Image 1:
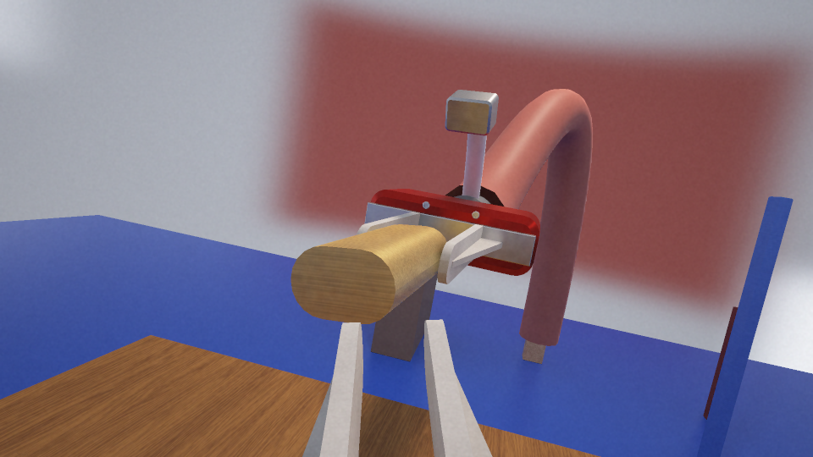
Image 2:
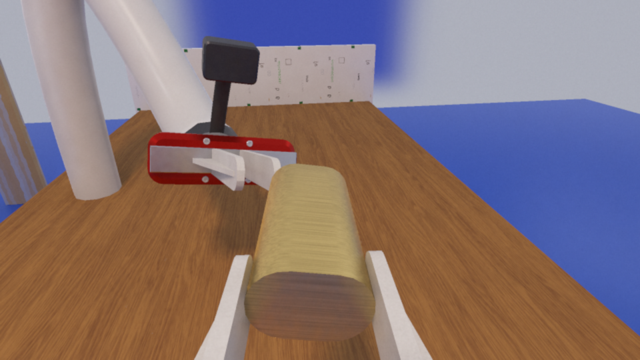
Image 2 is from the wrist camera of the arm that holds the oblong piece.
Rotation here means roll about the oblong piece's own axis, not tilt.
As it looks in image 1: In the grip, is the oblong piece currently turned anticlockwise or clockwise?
Anticlockwise
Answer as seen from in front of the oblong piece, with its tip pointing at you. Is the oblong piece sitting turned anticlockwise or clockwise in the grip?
Anticlockwise
